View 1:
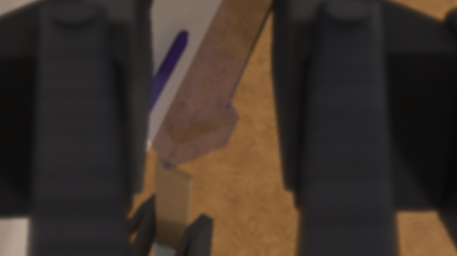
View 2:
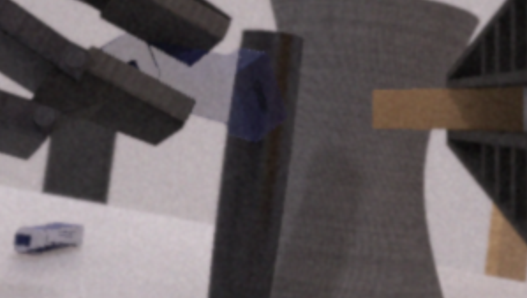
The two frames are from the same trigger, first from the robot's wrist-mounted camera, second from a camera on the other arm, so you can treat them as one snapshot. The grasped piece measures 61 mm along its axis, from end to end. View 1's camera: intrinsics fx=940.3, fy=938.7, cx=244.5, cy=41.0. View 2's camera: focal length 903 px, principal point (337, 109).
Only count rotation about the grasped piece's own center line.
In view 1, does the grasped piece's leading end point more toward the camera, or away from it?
away
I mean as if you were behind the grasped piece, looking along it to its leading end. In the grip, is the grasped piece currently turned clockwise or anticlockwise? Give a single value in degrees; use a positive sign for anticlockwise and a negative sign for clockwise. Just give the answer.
27
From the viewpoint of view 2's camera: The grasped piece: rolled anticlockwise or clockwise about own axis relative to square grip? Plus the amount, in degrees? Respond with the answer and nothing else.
clockwise, 27°
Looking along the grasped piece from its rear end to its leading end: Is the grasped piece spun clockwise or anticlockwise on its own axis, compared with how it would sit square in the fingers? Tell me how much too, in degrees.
anticlockwise, 27°
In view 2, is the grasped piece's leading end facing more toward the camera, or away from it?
toward
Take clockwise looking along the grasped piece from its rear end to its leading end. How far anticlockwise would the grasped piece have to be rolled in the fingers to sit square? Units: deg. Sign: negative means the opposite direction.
-27
